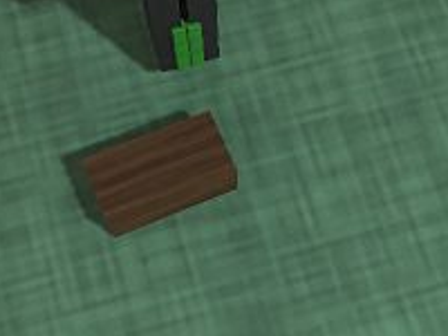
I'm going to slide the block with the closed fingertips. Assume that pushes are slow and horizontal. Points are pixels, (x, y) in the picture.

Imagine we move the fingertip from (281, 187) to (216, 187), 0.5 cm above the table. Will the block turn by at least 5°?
No
